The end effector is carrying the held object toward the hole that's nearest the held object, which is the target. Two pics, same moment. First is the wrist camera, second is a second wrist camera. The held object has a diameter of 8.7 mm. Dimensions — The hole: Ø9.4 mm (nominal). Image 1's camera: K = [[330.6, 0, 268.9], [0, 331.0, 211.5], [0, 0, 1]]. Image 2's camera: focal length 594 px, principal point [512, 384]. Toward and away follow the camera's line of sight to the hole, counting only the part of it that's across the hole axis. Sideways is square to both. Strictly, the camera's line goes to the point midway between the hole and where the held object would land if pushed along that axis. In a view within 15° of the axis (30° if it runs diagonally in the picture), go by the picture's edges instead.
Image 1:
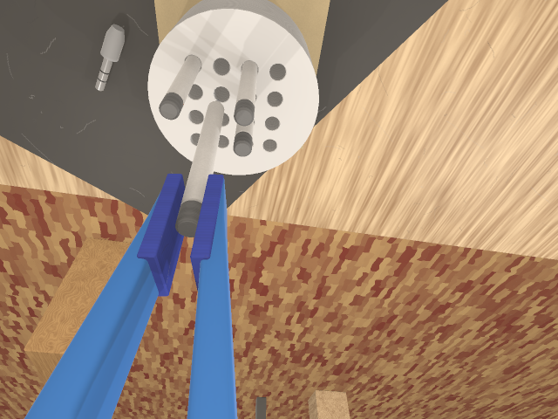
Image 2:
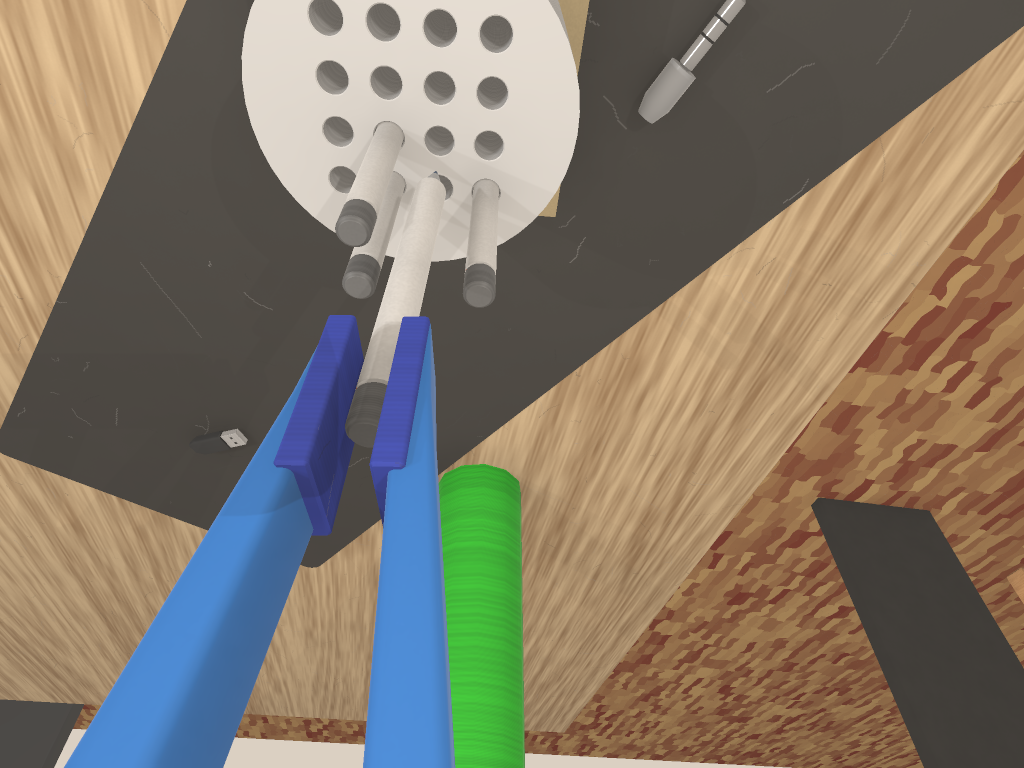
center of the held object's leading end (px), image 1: [218, 100]
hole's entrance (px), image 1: [221, 94]
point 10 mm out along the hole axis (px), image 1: [219, 101]
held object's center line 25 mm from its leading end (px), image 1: [213, 120]
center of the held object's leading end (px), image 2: [435, 172]
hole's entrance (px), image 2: [439, 141]
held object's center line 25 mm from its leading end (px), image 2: [425, 214]
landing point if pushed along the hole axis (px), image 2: [440, 151]
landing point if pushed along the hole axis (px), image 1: [221, 89]
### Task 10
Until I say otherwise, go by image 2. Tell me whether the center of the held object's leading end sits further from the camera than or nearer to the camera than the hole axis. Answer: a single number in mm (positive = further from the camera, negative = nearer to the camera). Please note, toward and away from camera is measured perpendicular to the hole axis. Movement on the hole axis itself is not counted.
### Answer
3.0
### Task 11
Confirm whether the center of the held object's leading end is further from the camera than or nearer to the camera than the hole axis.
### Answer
further
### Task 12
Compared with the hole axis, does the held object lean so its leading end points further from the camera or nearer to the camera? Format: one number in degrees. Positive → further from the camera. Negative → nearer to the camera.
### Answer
-2
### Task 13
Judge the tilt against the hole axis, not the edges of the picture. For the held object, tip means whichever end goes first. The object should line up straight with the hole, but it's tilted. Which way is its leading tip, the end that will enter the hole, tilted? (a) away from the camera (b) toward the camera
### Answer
b
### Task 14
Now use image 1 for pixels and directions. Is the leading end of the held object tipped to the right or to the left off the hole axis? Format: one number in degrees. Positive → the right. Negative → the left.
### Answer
-1
